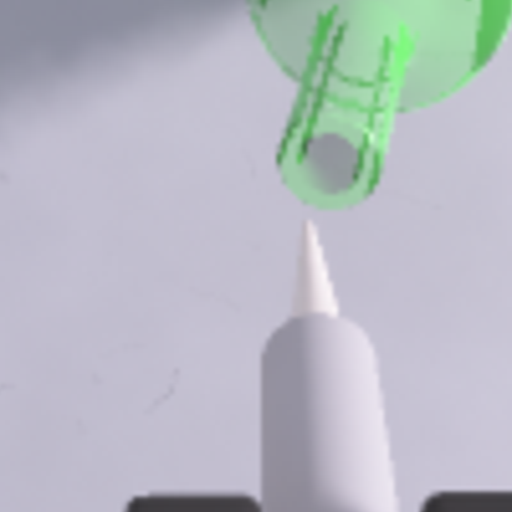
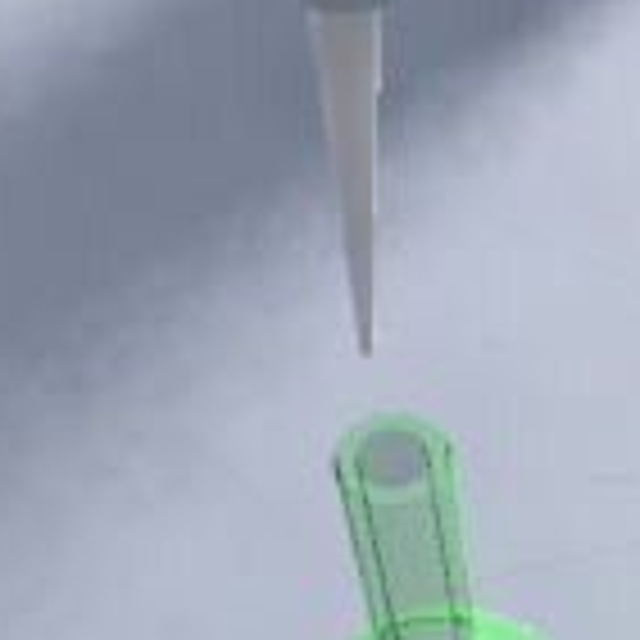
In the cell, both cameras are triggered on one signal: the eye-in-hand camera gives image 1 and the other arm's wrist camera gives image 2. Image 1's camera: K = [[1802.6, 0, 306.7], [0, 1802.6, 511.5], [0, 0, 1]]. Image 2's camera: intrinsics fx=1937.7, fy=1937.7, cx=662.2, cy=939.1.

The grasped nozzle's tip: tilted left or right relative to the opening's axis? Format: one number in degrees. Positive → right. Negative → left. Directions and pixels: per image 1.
-7
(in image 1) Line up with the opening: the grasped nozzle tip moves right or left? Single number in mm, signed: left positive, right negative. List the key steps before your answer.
Tip at (307, 226), opening at (329, 163)
Gap along the axis ≈ 16.6 mm
Pushed straight in, it lands at (325, 161)
Its miss has a component of 4.0 px left
Scale that way ≈ 8.45 px/mm
Offset = 4.0 / 8.45 = 0.5 mm
=> -0.5
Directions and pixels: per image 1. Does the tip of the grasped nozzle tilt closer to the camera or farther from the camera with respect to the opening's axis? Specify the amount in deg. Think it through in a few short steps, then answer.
Tip at (307, 226)
50 mm back along its center line: (322, 423)
If it were straight, that would be at (234, 484)
The difference has a component of 76.4 px closer to the camera
At about 9.28 px/mm, that's 76.4 / 9.28 = 8.2 mm
Its back end leans asin(8.2 / 50) = 9° that way, so its tip points farther from the camera
=> 9 deg farther
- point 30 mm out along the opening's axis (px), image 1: (294, 287)
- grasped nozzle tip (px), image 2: (366, 352)
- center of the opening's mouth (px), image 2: (392, 458)
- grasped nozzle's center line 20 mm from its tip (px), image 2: (354, 169)
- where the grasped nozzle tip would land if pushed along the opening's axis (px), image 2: (387, 458)
